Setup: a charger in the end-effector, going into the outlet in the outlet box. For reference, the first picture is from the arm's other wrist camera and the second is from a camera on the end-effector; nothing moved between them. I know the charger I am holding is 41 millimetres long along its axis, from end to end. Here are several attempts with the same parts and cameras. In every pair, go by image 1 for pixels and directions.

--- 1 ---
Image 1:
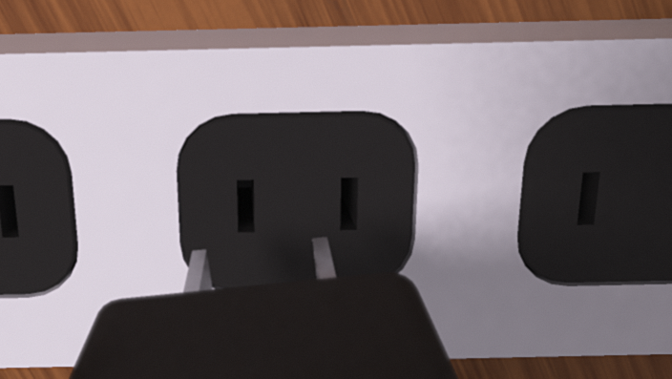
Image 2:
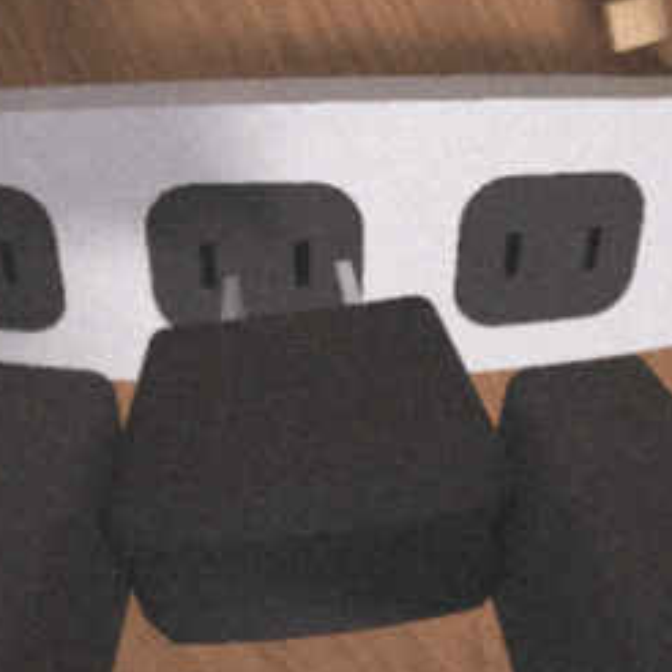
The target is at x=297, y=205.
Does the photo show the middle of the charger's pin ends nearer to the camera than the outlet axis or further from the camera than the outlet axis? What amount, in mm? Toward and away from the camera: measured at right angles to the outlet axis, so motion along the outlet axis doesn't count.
further, 1.7 mm
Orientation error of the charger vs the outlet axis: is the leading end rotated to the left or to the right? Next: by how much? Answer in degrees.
right, 2°
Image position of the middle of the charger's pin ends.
x=262, y=269

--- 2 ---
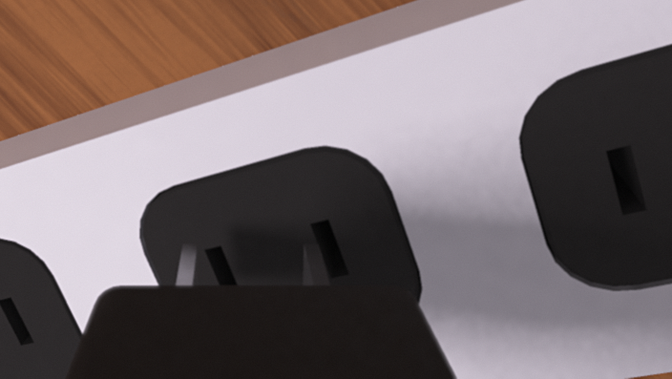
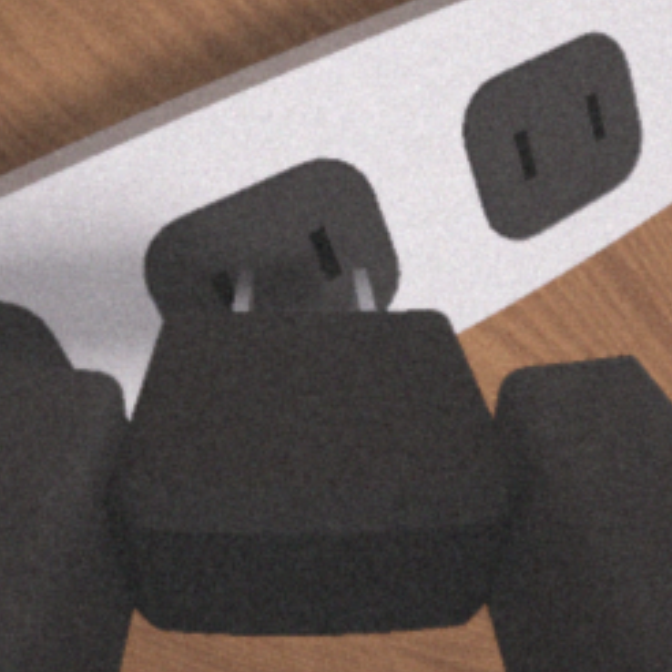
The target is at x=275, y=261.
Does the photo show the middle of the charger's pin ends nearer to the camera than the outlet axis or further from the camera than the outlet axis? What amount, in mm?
nearer, 0.1 mm
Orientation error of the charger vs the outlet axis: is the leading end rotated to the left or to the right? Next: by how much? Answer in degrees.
left, 11°
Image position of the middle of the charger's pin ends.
x=250, y=269

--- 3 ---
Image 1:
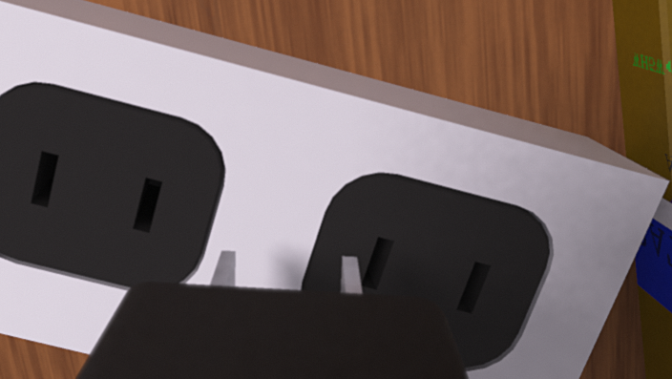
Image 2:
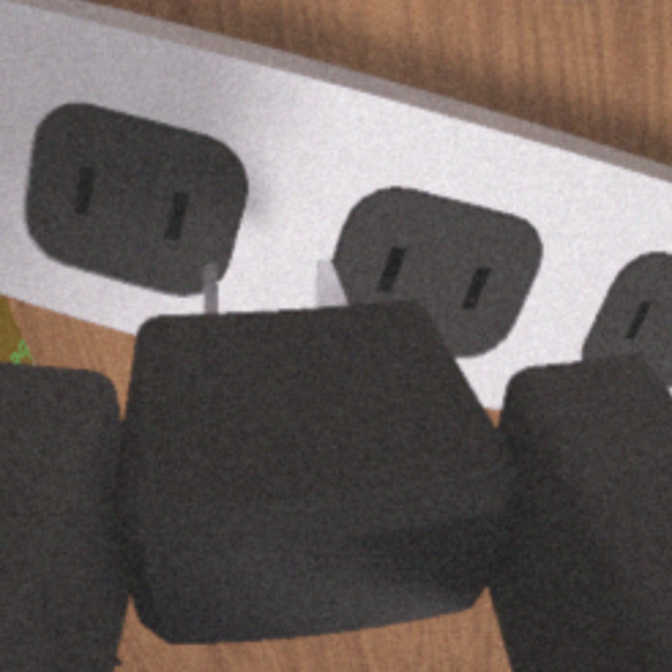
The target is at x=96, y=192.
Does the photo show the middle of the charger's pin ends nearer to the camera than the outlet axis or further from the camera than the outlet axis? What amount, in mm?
further, 1.8 mm
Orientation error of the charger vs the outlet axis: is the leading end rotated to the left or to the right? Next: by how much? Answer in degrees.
right, 7°
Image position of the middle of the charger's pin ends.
x=288, y=279

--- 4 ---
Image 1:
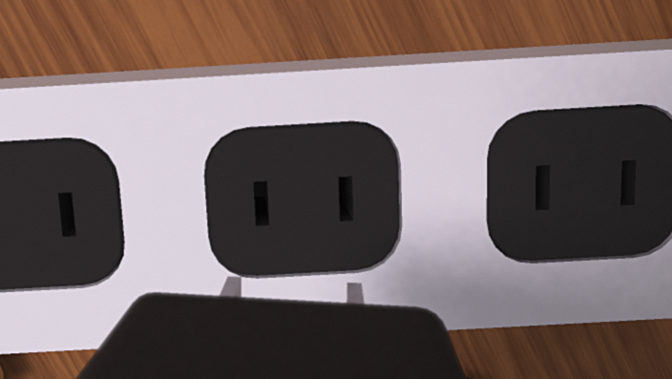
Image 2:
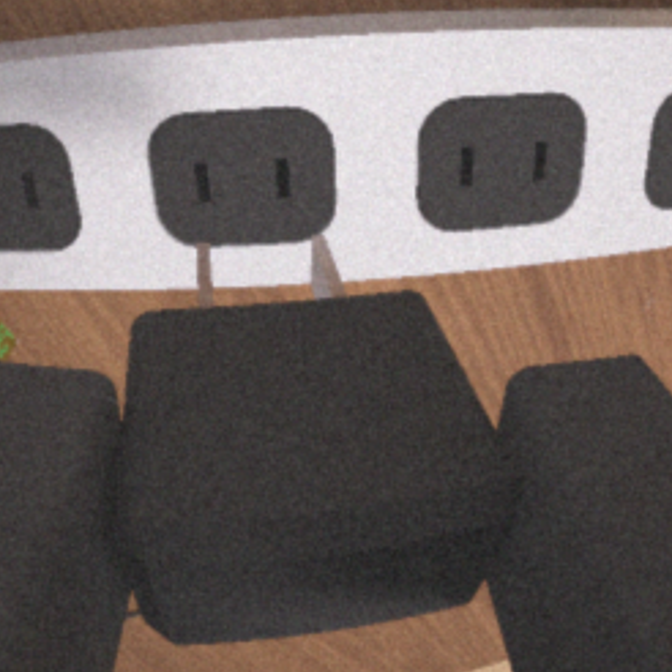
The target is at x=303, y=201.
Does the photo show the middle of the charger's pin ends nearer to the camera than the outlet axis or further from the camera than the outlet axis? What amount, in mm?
further, 2.0 mm
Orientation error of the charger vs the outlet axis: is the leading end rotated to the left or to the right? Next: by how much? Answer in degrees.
right, 7°
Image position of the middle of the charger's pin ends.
x=293, y=306

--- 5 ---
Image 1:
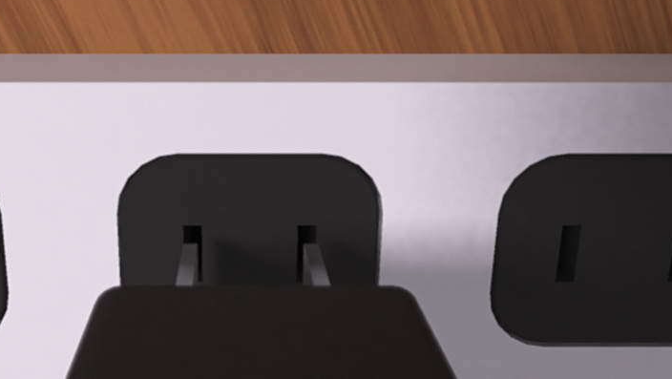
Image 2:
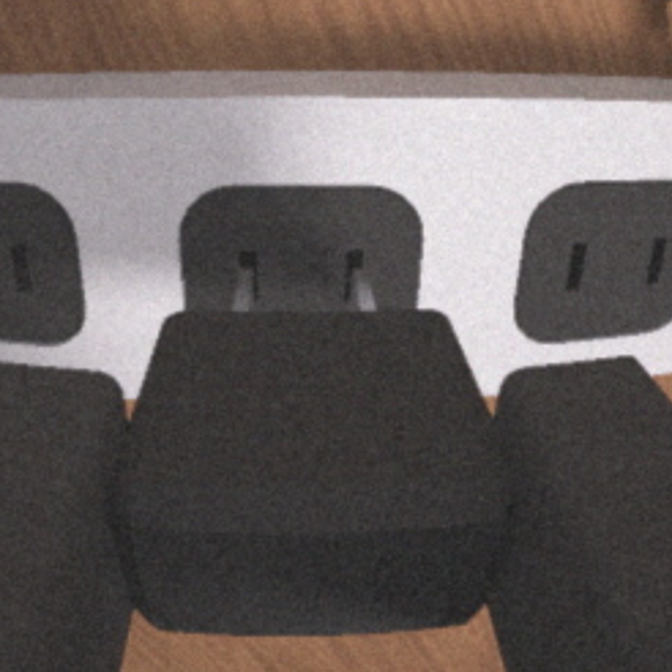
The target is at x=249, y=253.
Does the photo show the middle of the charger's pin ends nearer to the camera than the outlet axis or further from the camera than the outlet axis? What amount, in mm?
0.0 mm
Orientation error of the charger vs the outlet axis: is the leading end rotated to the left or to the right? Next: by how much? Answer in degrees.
0°
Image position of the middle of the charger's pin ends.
x=250, y=269

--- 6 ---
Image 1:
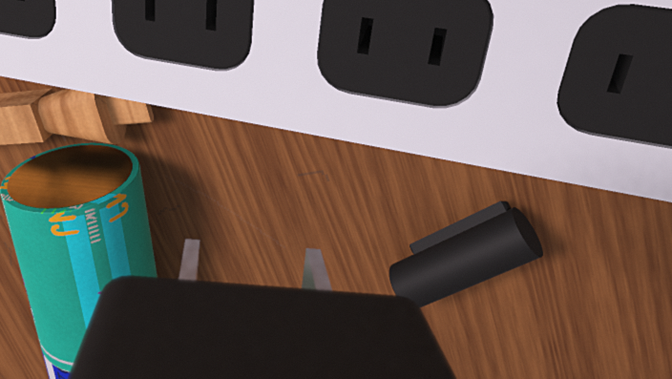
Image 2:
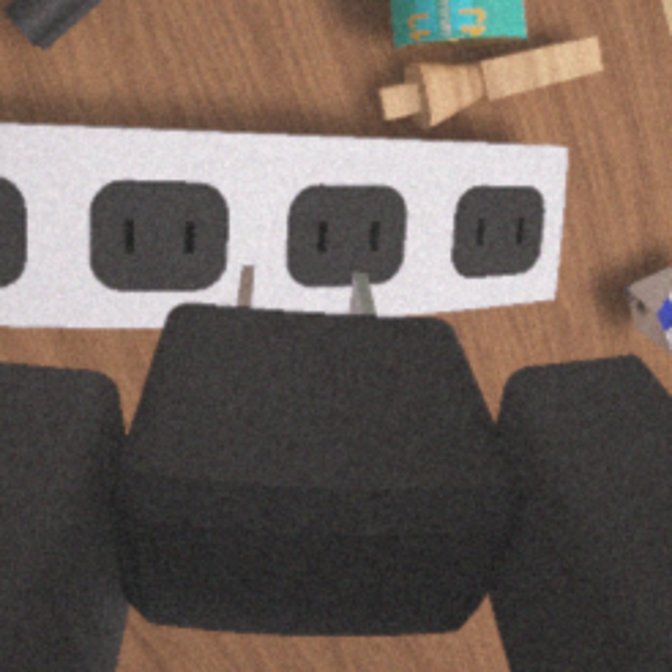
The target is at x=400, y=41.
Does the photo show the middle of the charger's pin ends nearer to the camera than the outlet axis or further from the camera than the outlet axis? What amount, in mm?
further, 6.9 mm
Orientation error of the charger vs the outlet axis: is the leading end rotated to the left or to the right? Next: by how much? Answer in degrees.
left, 14°
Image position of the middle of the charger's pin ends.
x=250, y=269
